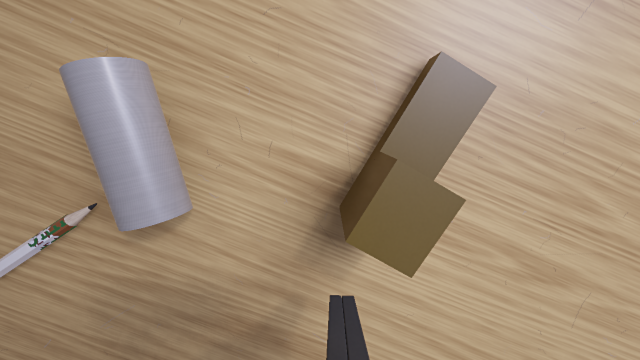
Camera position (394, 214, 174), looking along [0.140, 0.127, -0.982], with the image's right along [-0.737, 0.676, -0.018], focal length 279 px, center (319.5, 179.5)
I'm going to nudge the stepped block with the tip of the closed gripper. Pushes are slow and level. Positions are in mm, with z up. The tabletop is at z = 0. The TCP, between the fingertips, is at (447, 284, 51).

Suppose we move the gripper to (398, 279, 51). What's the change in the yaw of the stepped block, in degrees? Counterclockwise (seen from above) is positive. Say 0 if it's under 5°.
12
